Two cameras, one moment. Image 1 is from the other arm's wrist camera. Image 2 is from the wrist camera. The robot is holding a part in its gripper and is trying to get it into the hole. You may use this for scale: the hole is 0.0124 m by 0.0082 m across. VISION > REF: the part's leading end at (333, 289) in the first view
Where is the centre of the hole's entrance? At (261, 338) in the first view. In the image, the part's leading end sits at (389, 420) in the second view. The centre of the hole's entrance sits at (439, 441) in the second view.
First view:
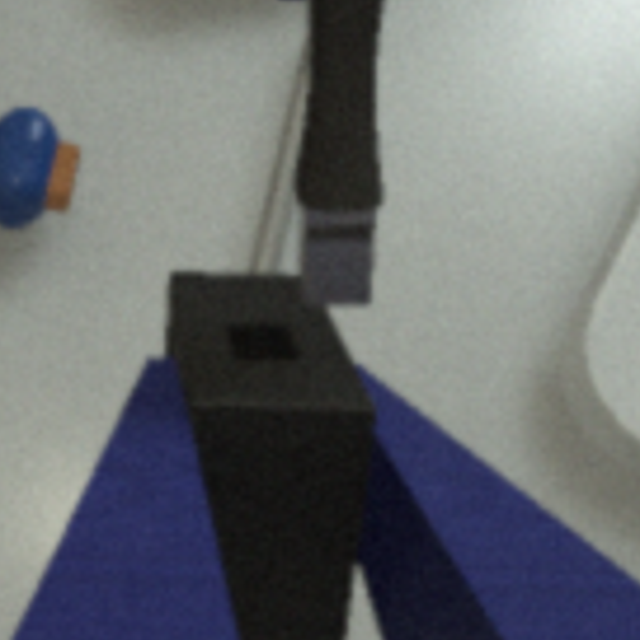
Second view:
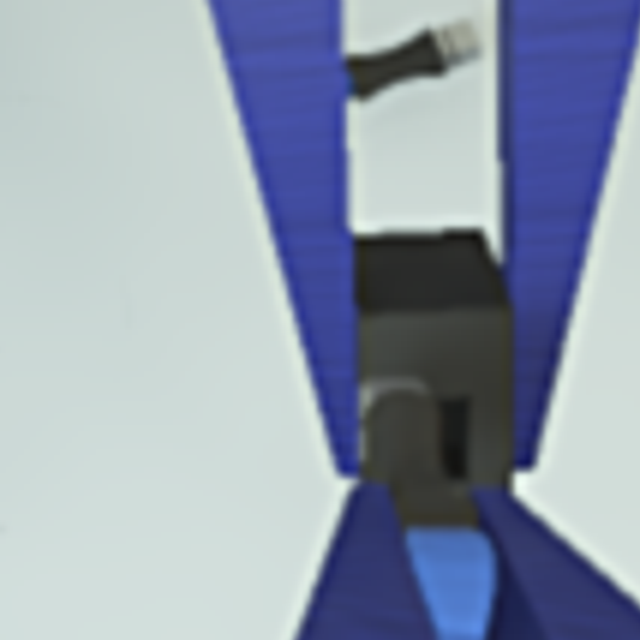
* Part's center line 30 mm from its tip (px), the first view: (342, 51)
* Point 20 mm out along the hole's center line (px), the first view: (274, 197)
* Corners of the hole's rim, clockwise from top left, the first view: (226, 320), (284, 322), (299, 358), (236, 356)
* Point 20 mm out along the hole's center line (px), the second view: (448, 496)
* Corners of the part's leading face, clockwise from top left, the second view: (364, 380), (420, 381), (413, 460), (359, 458)
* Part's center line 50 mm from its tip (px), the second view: (436, 590)
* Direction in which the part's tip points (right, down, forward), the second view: [0.01, -0.35, 0.94]
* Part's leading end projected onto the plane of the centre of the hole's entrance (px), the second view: (387, 395)
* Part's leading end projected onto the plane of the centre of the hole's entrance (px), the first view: (324, 362)
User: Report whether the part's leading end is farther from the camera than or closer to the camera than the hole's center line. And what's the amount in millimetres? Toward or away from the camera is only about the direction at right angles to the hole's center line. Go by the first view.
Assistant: Closer, 5.8 mm
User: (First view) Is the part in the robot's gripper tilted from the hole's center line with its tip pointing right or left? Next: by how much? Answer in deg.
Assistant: Right, 3.9°
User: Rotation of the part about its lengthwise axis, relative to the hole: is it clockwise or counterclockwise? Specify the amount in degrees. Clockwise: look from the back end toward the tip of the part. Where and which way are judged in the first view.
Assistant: Clockwise, 5.8°
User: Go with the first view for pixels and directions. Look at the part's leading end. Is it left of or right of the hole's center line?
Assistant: Right
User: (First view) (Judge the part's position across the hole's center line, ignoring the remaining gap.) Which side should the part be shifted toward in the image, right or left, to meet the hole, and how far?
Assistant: Left, 8.5 mm
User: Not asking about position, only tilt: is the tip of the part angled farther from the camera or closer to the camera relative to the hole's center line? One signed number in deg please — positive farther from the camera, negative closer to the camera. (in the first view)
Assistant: 0.0
